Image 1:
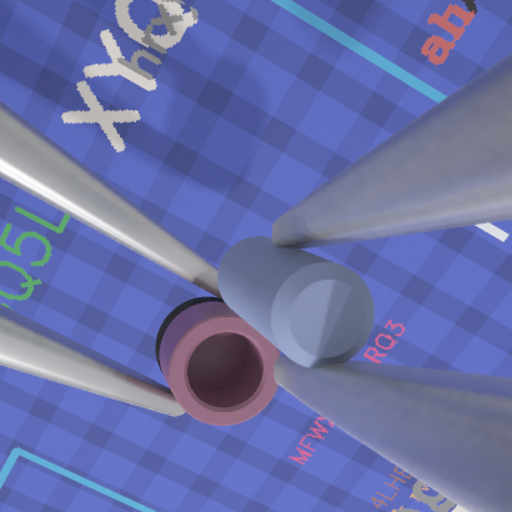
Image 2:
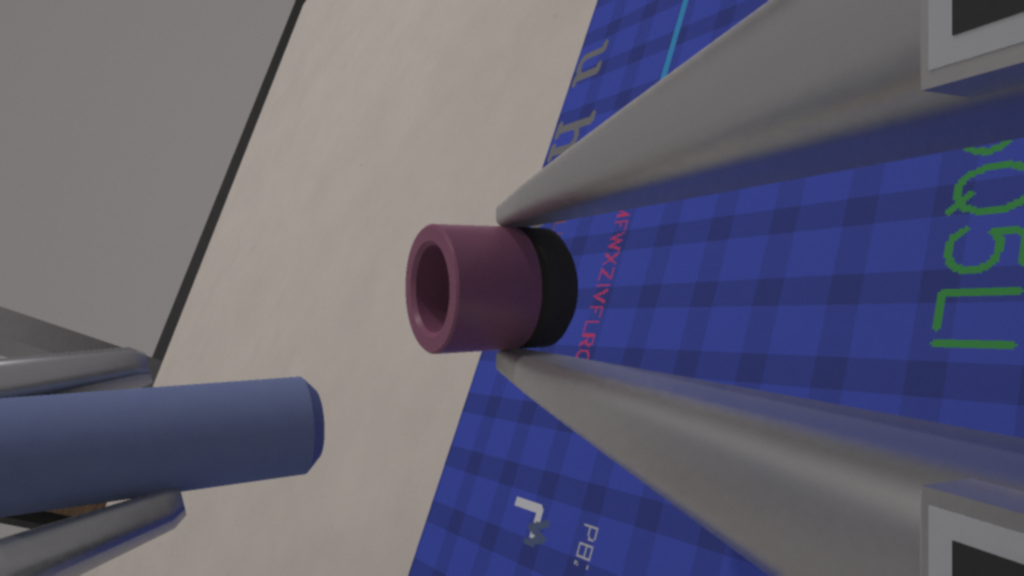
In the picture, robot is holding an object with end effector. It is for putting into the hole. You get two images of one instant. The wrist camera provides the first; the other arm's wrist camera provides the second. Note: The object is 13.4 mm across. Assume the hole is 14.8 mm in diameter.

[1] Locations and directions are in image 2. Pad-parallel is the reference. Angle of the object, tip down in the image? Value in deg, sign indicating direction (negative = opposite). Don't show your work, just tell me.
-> 9
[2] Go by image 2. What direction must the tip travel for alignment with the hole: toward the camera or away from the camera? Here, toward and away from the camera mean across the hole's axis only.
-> away
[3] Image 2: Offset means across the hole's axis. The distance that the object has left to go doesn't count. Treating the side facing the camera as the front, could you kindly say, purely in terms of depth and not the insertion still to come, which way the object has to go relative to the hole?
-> Toward the back
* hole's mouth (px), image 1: (226, 371)
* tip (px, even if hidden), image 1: (255, 275)
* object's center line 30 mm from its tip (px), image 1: (306, 306)
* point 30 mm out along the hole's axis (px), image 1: (262, 415)
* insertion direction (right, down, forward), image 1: [-0.26, -0.17, 0.95]
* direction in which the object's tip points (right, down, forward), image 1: [-0.26, -0.17, 0.95]
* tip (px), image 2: (315, 423)
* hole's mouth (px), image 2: (428, 289)
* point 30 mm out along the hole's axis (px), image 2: (240, 291)
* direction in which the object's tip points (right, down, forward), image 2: [0.86, -0.01, 0.50]
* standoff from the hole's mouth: 22.0 mm
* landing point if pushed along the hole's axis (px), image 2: (457, 408)
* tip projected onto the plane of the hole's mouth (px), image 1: (229, 260)
